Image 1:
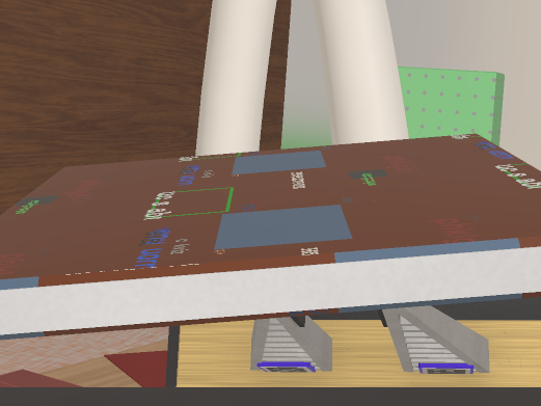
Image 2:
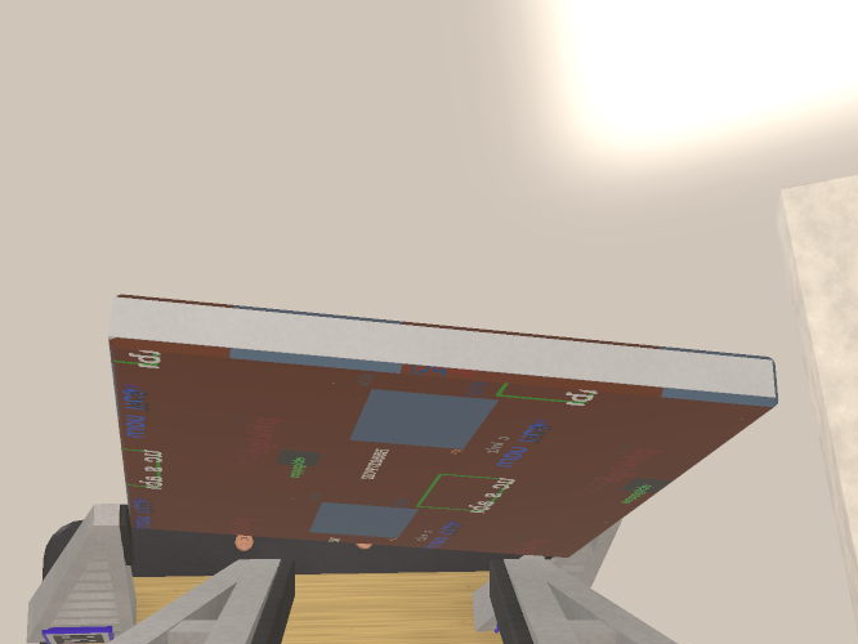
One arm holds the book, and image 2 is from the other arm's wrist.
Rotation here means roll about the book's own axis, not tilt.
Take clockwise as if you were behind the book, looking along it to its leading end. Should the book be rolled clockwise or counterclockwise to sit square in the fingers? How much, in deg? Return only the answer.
Clockwise, 5 deg
